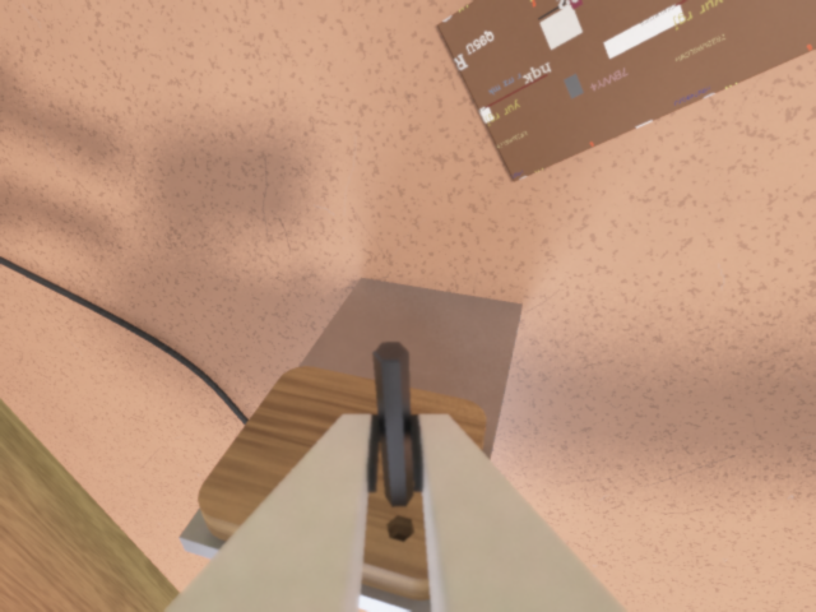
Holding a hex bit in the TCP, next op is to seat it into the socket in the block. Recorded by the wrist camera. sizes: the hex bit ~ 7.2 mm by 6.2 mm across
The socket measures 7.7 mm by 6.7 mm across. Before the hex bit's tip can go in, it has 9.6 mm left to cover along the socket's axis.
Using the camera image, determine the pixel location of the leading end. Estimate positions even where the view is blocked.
(399, 496)
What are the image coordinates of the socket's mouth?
(400, 528)
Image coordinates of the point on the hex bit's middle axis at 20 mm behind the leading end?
(396, 443)
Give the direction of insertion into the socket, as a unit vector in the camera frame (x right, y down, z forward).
[0.00, 0.81, 0.58]
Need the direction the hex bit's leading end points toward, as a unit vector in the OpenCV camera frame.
[0.03, 0.82, 0.58]
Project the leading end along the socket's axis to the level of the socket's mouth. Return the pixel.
(399, 519)
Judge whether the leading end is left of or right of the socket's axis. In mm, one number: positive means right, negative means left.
0
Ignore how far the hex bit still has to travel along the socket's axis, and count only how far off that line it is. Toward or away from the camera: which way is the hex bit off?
Away from the camera
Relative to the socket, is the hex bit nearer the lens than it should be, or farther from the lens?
Farther
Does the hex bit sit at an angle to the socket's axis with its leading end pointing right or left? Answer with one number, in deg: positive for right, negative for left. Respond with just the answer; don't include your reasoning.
1
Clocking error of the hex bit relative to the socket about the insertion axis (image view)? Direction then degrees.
CCW 18 deg
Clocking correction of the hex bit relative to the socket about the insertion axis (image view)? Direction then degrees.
CW 18 deg
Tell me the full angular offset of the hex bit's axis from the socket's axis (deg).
1
